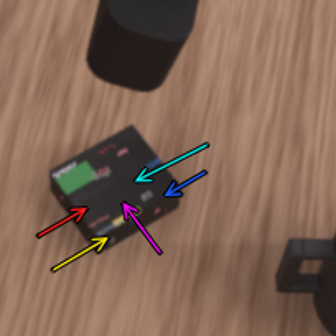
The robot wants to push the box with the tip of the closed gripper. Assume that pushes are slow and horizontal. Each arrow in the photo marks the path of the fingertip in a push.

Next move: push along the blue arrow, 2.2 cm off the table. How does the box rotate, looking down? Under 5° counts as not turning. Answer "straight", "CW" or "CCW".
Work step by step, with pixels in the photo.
The push goes from (204, 172) to (166, 195).
In the photo, it goes mostly left.
The center of mass is at (114, 189). Projected to the push's height, it's at (115, 184).
The push's line passes below the center of mass.
Pushing left, below the center of mass, turns it clockwise.
Answer: CW
